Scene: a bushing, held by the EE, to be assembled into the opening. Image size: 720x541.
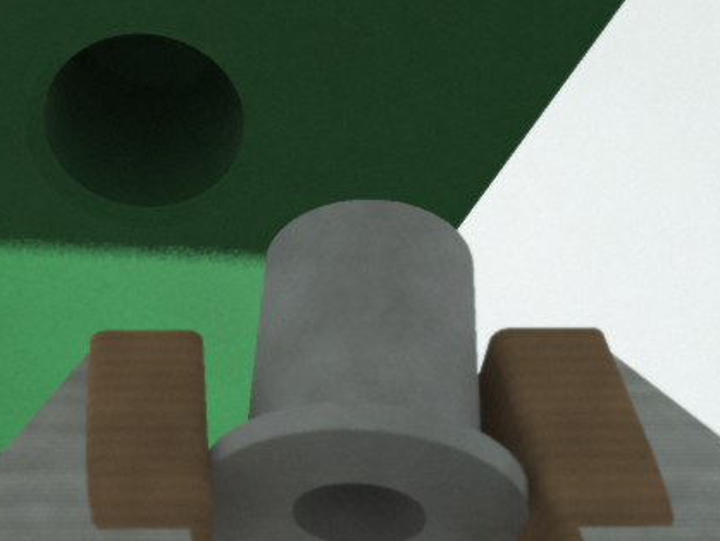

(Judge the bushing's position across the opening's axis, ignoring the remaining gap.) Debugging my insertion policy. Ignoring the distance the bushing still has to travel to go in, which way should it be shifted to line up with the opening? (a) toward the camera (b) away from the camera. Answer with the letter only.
a

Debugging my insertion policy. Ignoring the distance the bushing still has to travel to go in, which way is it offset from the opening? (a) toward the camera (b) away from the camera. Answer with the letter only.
b

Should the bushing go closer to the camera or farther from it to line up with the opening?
Closer

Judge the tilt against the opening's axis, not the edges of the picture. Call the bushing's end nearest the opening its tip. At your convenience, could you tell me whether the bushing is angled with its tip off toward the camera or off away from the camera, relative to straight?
Toward

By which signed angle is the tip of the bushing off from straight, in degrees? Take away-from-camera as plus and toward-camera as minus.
-9.3°

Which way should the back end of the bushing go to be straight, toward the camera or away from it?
Toward the camera, by 9.3°.

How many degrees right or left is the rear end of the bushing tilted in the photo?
5.0° left.

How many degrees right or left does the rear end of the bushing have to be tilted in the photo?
5.0° right.

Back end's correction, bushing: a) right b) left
a

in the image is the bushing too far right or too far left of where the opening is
too far right

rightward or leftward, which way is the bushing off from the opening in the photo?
rightward
